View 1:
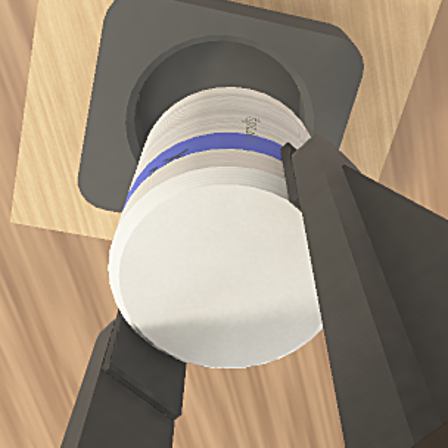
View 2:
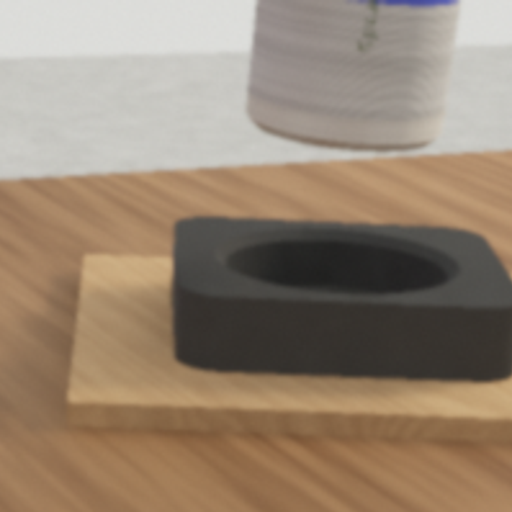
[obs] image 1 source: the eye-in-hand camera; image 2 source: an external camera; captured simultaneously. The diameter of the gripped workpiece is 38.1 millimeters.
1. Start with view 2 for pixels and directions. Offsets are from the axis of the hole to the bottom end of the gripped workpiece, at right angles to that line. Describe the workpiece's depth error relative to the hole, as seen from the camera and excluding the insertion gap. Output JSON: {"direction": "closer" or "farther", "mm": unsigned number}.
{"direction": "closer", "mm": 2.1}

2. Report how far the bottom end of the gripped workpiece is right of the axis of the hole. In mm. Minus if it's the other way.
-1.1

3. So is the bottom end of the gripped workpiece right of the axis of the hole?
no

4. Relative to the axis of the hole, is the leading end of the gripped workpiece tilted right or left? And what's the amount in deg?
2° left

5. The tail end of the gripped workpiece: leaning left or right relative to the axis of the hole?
right

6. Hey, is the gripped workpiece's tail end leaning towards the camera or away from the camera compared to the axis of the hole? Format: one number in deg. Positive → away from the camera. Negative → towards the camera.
-1

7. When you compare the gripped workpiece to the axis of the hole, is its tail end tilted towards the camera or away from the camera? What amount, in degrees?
1° towards
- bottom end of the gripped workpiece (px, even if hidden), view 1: (229, 165)
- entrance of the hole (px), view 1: (220, 126)
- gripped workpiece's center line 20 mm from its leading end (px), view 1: (228, 211)
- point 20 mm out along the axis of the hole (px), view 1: (221, 160)
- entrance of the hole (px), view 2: (337, 259)
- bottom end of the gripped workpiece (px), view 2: (342, 131)
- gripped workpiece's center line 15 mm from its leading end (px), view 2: (352, 50)
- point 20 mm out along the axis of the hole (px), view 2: (345, 158)
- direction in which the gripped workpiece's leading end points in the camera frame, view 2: [-0.09, 0.88, 0.47]
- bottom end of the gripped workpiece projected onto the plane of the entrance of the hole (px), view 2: (331, 261)
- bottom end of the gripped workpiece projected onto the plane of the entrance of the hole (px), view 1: (226, 120)

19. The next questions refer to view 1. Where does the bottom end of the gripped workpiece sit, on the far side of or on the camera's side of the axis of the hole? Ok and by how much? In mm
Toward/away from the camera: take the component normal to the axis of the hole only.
1.5 mm to the camera's side
